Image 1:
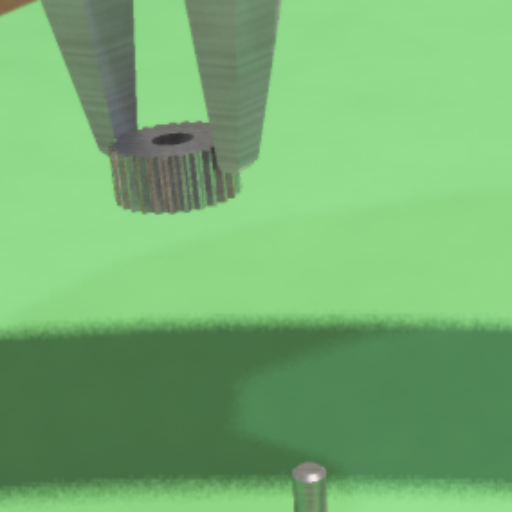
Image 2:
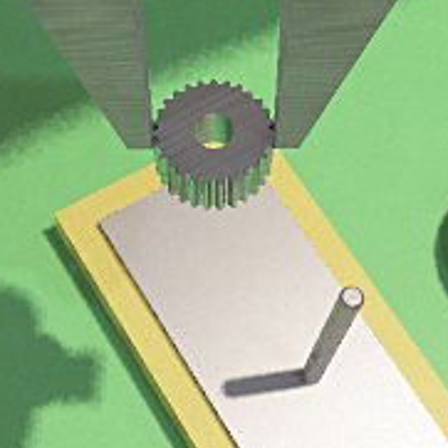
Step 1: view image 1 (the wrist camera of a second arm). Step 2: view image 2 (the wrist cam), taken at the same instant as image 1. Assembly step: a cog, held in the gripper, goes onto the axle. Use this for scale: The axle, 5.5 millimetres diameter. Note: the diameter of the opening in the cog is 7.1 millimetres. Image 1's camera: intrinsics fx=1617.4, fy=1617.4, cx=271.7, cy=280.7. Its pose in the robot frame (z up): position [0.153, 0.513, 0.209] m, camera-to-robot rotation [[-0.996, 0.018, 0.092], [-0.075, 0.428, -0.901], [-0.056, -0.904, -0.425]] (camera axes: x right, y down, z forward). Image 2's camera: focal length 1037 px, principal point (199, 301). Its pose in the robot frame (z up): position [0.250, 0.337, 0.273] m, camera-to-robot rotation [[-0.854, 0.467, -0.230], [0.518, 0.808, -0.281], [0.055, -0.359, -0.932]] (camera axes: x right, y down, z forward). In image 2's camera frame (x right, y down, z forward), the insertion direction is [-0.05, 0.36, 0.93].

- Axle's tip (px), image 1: (308, 468)
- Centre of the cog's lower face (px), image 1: (179, 193)
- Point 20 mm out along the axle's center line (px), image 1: (302, 358)
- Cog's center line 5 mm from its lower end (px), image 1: (175, 164)
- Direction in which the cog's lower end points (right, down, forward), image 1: [0.09, 0.93, 0.36]
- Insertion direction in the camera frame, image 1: [0.06, 0.90, 0.42]
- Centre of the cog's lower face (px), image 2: (213, 159)
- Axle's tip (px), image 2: (352, 296)
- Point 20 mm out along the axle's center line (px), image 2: (372, 259)
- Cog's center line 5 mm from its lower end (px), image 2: (213, 144)
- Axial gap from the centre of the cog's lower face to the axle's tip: 37.4 mm
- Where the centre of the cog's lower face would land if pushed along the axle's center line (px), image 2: (201, 244)
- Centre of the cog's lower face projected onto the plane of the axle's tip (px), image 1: (196, 390)

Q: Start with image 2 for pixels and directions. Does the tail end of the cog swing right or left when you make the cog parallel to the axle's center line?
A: Right

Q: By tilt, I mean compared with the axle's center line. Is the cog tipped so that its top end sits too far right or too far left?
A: left

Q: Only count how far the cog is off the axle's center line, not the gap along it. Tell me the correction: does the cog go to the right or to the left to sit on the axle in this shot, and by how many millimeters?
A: To the right, 33.8 millimeters

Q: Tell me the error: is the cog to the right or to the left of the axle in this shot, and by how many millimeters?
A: To the left, 33.8 millimeters

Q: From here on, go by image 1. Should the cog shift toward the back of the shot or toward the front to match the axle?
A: Toward the front

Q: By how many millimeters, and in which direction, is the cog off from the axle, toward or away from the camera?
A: 28.7 mm away from the camera
